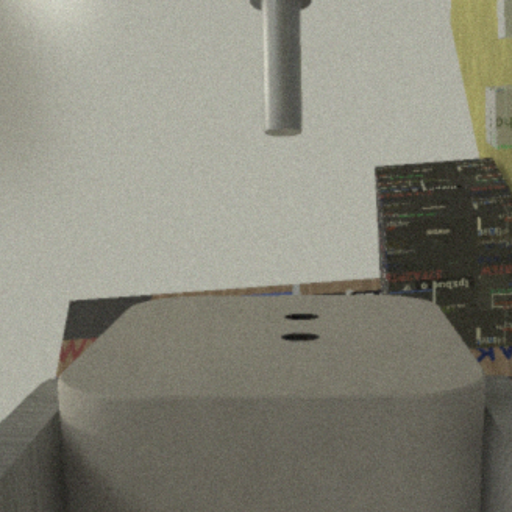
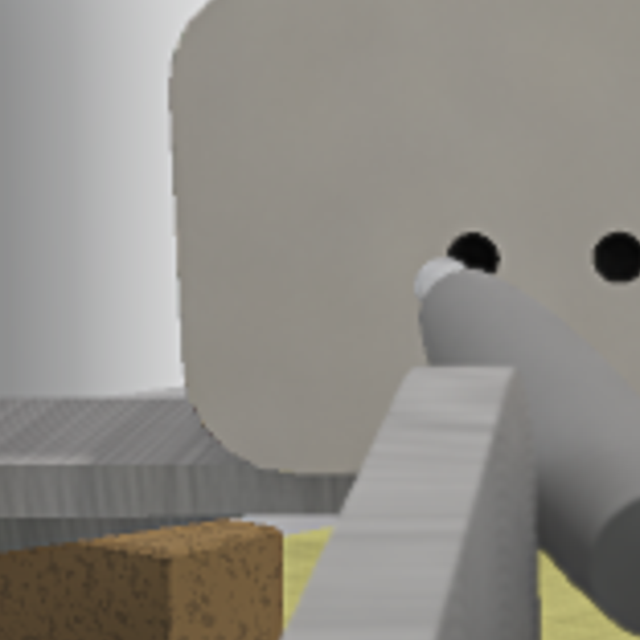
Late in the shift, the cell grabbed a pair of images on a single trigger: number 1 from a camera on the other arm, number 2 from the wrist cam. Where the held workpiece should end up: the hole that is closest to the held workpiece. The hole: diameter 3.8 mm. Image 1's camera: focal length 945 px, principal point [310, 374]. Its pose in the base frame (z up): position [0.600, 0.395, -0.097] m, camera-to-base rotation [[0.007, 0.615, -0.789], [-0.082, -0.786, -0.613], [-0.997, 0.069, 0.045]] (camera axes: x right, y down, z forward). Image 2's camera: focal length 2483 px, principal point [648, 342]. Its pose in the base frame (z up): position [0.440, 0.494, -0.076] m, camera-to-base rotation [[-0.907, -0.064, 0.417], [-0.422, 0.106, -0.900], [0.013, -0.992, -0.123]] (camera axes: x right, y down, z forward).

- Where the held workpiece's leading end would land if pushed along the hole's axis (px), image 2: [472, 239]
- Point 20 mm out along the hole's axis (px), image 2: [442, 309]
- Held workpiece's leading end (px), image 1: [283, 132]
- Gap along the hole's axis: 19.3 mm
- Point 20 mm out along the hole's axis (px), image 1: [298, 125]
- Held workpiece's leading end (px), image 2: [442, 285]
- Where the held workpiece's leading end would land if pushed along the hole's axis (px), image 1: [286, 337]
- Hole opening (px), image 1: [300, 337]
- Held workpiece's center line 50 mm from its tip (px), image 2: [581, 461]
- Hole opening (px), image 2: [472, 258]
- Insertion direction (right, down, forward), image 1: [0.01, 0.97, 0.25]
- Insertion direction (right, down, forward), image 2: [0.03, -0.19, 0.98]
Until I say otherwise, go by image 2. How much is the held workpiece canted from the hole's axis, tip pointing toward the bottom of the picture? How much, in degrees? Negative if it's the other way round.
1
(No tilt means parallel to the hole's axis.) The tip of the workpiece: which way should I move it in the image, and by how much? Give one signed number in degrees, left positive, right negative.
-13°
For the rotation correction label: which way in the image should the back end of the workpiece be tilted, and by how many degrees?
Left, 13°
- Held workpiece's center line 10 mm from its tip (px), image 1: [281, 23]
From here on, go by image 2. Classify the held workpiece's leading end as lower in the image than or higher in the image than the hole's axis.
Higher
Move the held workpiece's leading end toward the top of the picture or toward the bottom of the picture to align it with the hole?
Down
